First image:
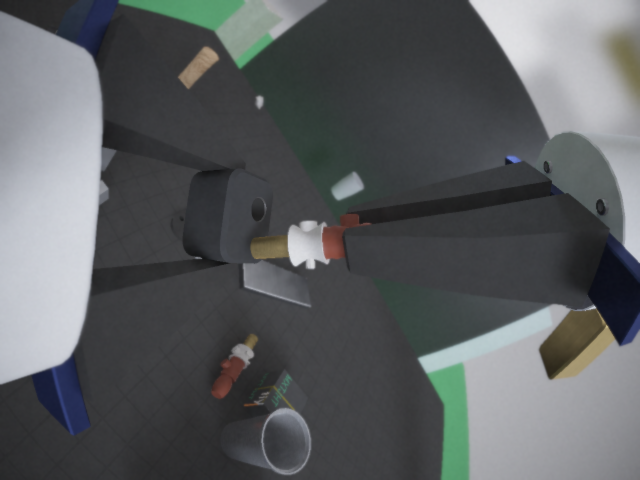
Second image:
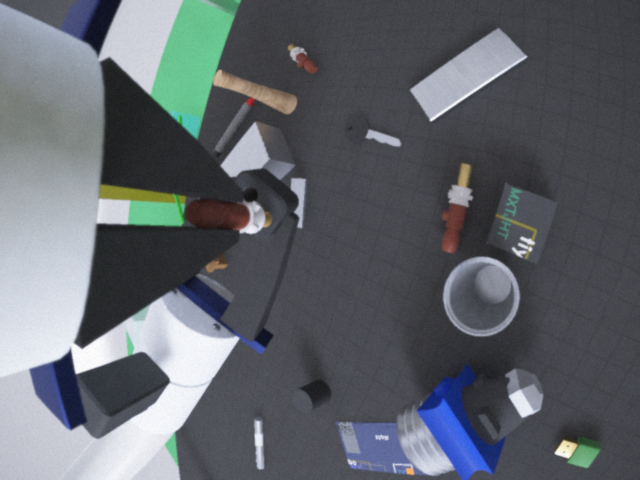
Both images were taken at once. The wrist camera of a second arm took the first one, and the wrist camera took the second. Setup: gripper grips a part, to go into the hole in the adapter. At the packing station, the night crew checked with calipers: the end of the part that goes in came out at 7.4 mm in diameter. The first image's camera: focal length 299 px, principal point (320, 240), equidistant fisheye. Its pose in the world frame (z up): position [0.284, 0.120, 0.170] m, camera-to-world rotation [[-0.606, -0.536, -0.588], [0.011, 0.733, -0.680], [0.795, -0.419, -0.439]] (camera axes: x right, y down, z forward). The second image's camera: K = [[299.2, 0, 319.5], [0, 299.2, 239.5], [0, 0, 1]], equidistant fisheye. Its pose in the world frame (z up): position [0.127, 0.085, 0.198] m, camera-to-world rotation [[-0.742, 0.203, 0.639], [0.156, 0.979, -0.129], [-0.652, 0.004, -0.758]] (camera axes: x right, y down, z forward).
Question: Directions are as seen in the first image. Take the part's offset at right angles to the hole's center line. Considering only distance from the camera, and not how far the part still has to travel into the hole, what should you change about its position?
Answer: Move it farther from the camera
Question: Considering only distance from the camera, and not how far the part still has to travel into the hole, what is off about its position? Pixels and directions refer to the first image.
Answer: It is too close to the camera
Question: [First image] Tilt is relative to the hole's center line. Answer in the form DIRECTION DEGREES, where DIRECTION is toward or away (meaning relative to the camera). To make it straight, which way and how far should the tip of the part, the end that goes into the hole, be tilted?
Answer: away 12
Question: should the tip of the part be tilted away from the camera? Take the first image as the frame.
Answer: yes
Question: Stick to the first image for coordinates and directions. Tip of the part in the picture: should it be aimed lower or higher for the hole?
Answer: higher
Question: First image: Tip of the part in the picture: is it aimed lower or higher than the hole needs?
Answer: lower
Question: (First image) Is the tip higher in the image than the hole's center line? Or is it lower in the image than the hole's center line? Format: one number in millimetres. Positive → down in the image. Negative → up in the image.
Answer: 13.8
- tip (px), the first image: (254, 248)
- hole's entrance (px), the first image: (259, 209)
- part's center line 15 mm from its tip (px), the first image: (295, 245)
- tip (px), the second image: (265, 219)
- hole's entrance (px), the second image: (250, 195)
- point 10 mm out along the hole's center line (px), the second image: (240, 198)
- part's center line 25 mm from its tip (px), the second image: (239, 216)
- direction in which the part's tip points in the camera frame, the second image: [0.26, -0.02, 0.97]
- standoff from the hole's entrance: 2.6 mm
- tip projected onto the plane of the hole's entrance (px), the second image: (267, 218)
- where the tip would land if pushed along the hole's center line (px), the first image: (249, 247)
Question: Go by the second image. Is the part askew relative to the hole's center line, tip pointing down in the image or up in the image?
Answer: down
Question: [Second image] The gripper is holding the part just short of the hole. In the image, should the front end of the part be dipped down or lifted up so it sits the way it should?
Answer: up
